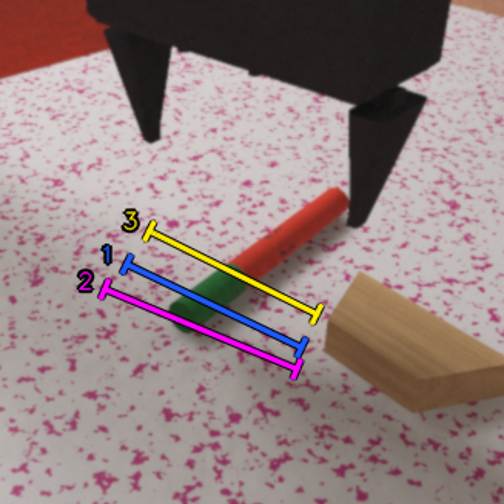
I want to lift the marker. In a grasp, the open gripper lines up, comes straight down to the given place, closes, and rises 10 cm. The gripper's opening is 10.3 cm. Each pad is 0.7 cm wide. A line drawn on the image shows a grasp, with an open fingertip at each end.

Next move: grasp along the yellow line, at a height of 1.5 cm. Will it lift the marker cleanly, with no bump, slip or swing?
No
